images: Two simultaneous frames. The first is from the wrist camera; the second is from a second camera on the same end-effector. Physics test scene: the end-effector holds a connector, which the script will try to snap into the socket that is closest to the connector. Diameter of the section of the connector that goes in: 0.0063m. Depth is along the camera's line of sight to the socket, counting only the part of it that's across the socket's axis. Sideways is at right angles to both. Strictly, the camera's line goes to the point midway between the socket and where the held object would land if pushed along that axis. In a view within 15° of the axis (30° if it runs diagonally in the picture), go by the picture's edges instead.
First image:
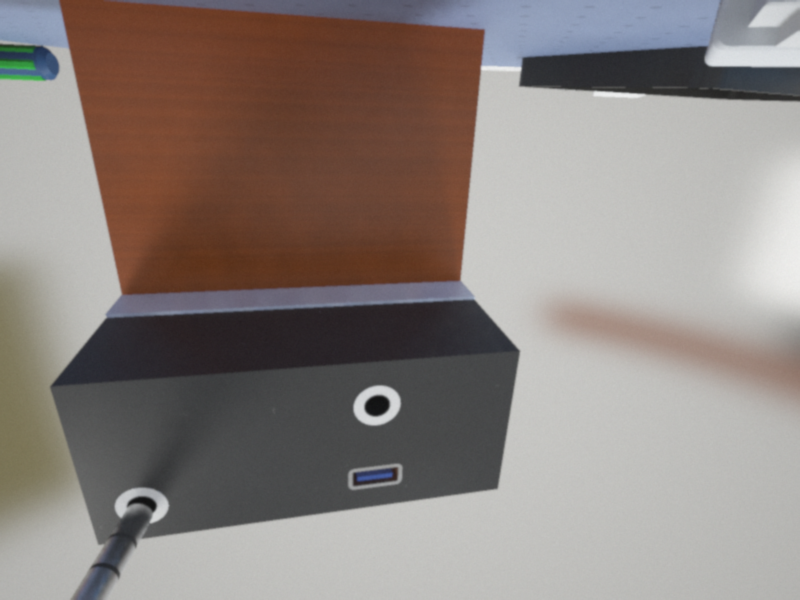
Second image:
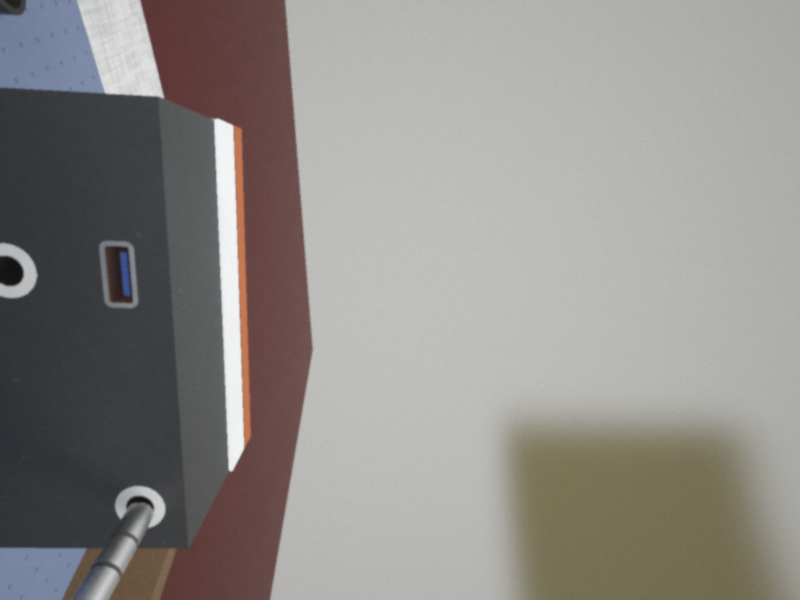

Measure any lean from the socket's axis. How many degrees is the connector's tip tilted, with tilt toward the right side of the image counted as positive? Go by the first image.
9.4°
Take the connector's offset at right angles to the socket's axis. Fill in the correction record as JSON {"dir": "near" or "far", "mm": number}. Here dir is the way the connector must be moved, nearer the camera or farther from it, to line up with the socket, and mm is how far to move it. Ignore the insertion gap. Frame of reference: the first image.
{"dir": "near", "mm": 0.8}
